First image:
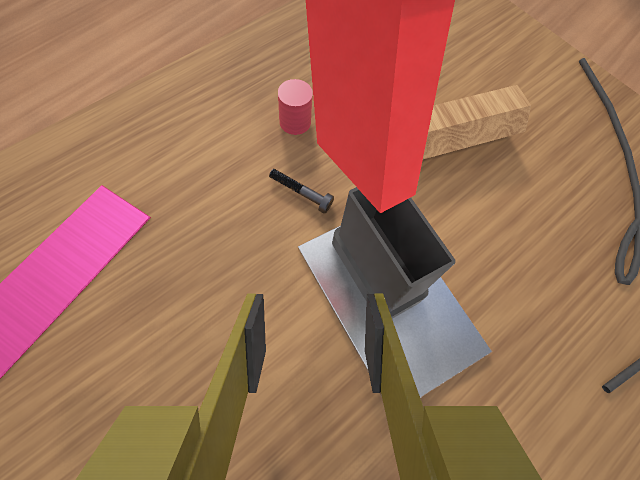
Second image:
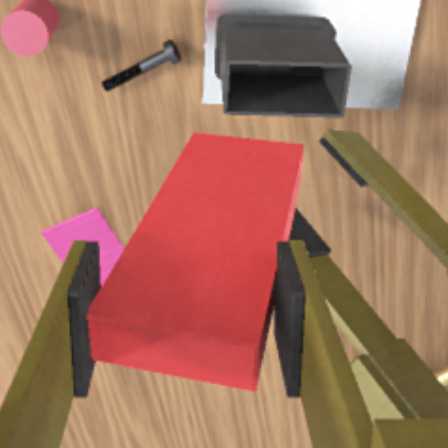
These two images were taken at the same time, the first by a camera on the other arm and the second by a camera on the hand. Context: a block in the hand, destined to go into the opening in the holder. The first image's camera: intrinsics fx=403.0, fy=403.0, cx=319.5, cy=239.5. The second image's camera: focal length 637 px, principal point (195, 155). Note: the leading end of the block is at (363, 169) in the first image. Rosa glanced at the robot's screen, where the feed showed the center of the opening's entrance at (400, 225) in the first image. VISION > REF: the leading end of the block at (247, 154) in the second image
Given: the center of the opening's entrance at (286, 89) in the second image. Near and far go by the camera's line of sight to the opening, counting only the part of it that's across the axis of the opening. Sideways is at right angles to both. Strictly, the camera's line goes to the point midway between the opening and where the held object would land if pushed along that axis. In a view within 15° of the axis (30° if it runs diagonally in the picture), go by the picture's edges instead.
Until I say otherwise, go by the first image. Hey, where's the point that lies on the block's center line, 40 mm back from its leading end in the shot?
(369, 29)
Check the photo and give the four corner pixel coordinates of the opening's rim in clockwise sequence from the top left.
(352, 192), (390, 174), (452, 261), (411, 283)
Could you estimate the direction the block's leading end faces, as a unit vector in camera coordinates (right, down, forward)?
[0.06, 0.58, 0.82]
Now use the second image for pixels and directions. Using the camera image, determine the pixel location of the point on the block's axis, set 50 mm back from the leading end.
(209, 252)
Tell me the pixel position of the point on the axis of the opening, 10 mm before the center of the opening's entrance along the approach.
(290, 102)
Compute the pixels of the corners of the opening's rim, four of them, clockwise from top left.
(229, 63), (347, 67), (340, 114), (227, 111)
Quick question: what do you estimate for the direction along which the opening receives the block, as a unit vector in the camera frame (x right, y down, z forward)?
[0.01, -0.47, 0.88]
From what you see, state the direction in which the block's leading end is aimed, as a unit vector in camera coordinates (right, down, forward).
[0.24, -0.44, 0.86]
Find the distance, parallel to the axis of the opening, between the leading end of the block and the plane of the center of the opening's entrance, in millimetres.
24 mm
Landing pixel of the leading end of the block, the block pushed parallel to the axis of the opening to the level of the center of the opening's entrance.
(242, 120)
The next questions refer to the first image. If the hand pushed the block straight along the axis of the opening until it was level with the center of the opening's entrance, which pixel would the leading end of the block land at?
(352, 208)
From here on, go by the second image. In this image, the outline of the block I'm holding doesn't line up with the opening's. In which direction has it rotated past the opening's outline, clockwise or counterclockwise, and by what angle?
Counterclockwise, 2°.
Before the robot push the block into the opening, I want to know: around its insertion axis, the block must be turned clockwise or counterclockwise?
Clockwise
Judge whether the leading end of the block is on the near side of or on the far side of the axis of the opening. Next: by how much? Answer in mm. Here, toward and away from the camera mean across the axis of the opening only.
far side, 7 mm
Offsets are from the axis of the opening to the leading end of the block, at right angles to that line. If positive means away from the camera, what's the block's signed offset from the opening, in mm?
+7 mm
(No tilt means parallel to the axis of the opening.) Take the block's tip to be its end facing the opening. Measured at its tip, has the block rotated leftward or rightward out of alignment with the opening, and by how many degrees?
Rightward, 13°
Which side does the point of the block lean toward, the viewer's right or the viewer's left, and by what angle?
The viewer's right, 13°
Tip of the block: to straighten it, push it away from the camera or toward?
Toward
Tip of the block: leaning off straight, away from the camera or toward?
Away
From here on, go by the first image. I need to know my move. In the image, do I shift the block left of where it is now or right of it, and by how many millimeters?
Right of it, 17 mm
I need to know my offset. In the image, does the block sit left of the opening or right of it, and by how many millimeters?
Left of it, 17 mm
